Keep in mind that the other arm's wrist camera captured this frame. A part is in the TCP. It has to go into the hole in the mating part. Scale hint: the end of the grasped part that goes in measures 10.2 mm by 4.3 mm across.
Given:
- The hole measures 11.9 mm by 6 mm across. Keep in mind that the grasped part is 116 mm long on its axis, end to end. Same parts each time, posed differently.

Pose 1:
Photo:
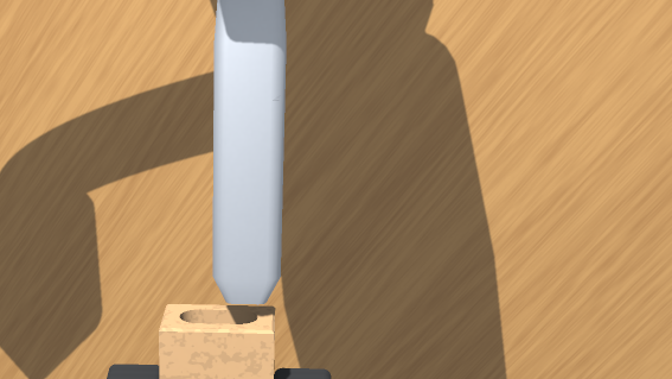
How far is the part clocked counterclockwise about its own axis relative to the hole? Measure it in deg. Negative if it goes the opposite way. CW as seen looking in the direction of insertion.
1
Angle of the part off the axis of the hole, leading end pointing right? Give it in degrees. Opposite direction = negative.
0
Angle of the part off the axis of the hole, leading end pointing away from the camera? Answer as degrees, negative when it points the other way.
-4
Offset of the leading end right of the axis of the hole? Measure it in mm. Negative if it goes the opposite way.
4.2
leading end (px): [246, 301]
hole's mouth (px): [218, 316]
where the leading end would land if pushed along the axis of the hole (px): [246, 316]

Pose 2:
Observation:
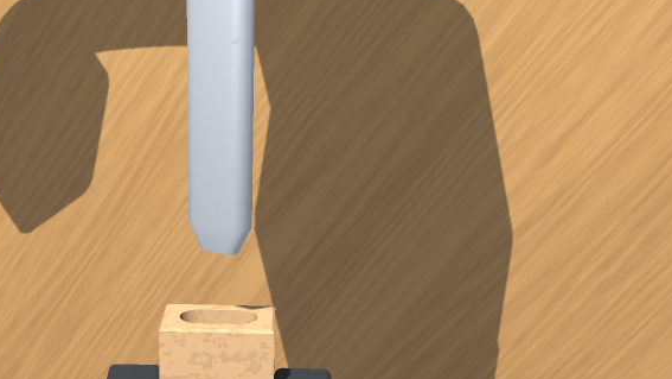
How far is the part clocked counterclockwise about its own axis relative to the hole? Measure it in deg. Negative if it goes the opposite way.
-31
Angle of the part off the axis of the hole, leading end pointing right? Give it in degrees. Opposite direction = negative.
0
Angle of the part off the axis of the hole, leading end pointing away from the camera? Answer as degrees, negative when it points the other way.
-1
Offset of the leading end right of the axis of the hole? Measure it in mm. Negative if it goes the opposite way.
0.2
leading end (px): [219, 250]
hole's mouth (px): [218, 316]
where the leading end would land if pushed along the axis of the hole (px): [219, 320]

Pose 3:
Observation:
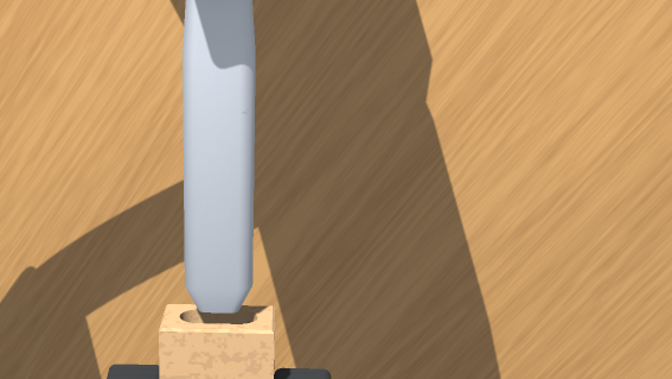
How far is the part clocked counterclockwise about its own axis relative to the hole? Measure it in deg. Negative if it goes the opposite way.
0
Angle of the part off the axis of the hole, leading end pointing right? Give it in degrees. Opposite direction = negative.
0
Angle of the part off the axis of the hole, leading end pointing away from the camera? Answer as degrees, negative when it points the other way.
0
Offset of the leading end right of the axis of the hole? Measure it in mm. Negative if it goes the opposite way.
0.0
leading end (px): [218, 309]
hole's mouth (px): [218, 316]
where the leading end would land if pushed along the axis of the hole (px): [218, 316]

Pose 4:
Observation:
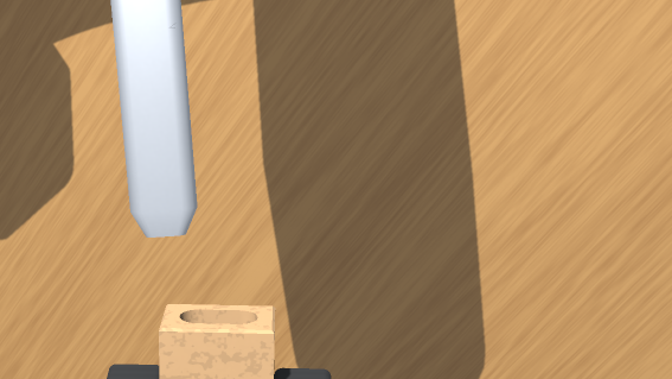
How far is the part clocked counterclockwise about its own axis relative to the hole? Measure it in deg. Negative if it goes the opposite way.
-1
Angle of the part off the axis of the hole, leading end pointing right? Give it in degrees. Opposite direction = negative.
4
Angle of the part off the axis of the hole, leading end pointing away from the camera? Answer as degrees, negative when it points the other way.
-8
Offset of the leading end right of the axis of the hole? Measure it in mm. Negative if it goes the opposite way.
-7.9
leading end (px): [166, 235]
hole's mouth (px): [218, 316]
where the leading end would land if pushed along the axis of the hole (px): [167, 307]

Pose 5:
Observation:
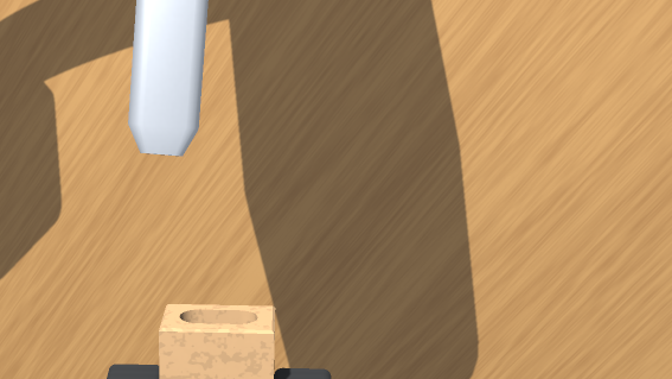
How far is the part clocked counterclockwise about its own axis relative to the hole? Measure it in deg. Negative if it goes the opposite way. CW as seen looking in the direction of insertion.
11
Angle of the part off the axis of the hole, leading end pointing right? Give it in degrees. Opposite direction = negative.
-5
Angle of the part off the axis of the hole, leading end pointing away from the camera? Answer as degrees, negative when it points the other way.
-13
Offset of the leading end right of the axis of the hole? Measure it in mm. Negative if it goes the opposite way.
-8.3
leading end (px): [161, 154]
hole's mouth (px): [218, 316]
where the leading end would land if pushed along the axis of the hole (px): [164, 315]

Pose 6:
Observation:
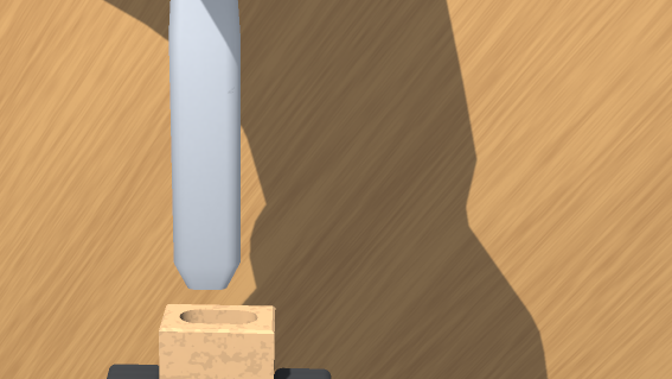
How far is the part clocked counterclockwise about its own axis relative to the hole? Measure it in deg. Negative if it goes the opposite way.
1
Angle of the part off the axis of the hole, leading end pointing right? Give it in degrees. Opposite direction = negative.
0
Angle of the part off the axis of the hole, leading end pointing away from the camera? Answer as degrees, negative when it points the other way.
0
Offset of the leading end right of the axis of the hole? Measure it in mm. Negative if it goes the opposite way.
-1.7
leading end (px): [207, 286]
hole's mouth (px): [218, 316]
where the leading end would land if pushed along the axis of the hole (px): [207, 306]

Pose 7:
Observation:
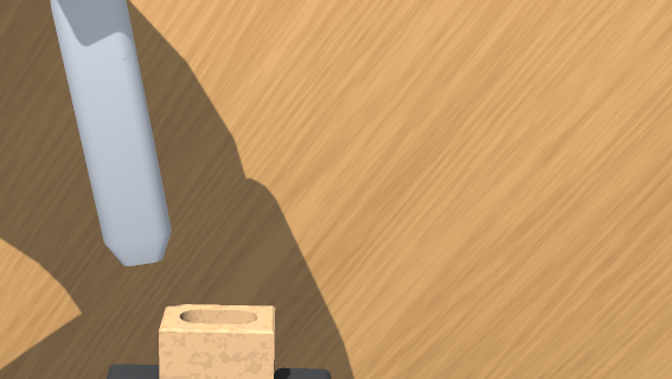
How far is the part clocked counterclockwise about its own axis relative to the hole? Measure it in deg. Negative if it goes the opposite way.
2
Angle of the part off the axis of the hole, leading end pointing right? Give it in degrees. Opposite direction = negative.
10
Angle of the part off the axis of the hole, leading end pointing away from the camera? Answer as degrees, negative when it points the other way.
4
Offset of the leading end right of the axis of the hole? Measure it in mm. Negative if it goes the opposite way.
-11.3
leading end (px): [142, 261]
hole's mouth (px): [218, 316]
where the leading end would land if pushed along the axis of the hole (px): [144, 316]

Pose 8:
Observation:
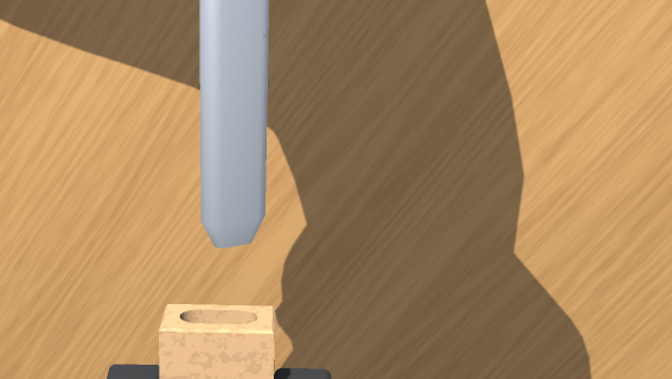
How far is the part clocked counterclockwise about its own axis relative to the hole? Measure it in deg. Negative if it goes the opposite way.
32
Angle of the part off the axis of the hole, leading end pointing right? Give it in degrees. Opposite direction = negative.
0
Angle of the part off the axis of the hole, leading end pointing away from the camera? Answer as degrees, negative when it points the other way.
4
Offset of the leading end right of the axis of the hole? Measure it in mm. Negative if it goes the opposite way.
2.1
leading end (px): [233, 243]
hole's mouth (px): [218, 316]
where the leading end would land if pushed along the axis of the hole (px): [232, 315]
